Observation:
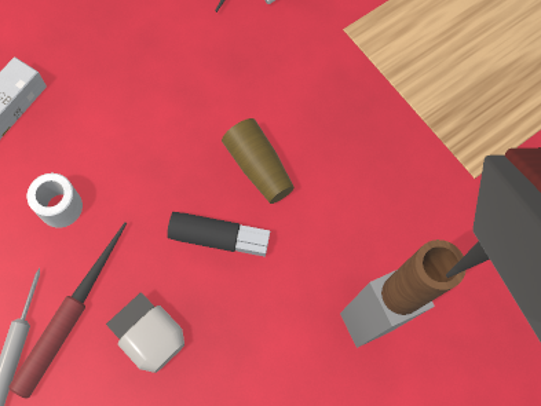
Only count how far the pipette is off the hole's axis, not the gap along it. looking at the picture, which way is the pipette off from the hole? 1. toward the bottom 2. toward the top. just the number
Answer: 1
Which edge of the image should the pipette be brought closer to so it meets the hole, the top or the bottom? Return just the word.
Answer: top
